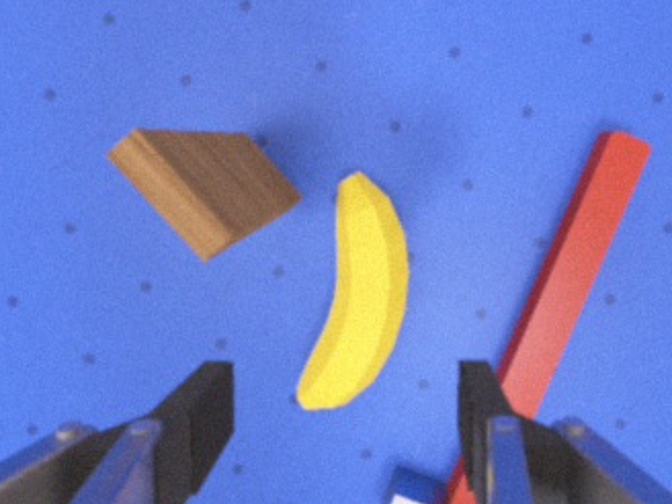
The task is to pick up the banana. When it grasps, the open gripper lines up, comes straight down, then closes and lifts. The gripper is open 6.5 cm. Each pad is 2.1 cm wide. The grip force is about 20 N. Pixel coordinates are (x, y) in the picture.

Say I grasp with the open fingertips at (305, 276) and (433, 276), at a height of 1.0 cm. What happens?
It's held firmly, and lifts cleanly.
